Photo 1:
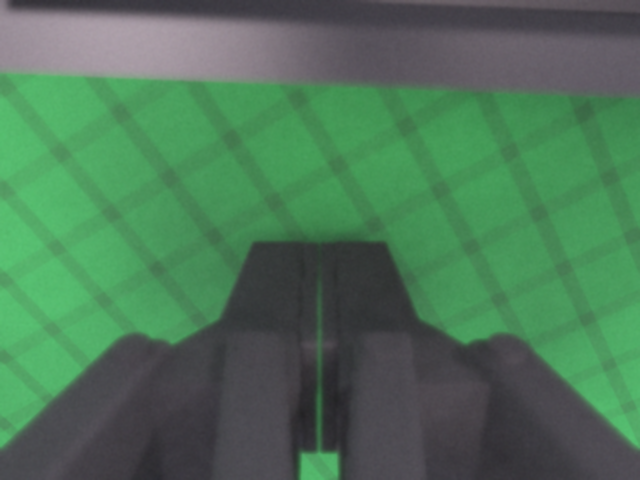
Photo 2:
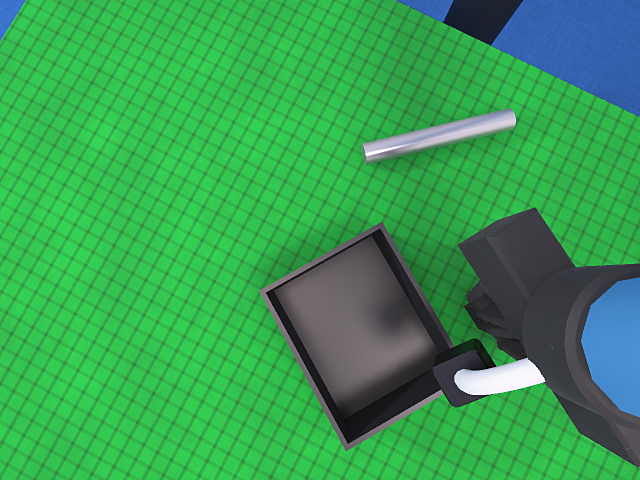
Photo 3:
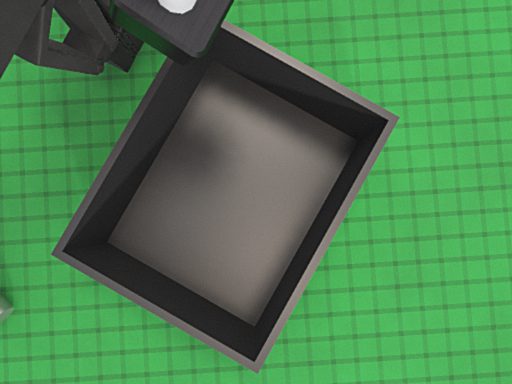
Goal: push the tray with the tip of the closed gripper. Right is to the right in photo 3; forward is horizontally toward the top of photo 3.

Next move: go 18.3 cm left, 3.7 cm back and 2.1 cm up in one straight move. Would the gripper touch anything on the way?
No
